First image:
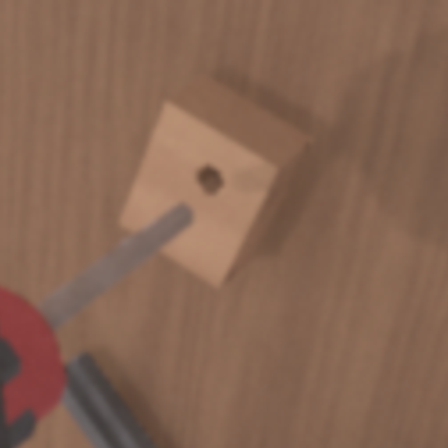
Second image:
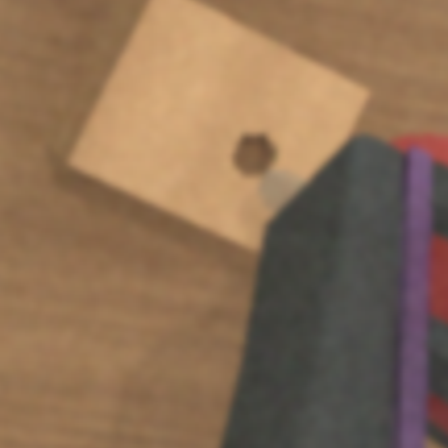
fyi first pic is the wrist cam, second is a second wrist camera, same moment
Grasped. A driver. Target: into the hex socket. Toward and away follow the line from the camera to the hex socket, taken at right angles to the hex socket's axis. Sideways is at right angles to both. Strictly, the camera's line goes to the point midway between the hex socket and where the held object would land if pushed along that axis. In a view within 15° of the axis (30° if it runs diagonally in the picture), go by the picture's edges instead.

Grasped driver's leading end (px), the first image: [184, 213]
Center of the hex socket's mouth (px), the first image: [209, 180]
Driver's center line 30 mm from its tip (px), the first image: [61, 305]
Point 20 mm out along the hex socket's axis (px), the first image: [142, 236]
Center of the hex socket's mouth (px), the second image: [254, 155]
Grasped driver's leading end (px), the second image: [276, 188]
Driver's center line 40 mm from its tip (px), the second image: [412, 255]
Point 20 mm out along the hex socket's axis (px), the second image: [313, 195]
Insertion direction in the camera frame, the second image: [-0.40, -0.23, 0.89]
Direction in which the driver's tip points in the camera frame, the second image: [-0.39, -0.16, 0.91]
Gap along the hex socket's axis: 10.3 mm
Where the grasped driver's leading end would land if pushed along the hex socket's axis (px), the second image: [247, 168]
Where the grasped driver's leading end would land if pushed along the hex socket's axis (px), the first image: [217, 185]

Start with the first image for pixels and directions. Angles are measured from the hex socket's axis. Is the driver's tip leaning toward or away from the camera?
It's leaning toward the camera.

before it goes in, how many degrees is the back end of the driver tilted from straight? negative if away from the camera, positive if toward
-3°

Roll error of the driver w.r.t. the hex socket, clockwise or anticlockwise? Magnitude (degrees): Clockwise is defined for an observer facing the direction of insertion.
Clockwise, 5 degrees
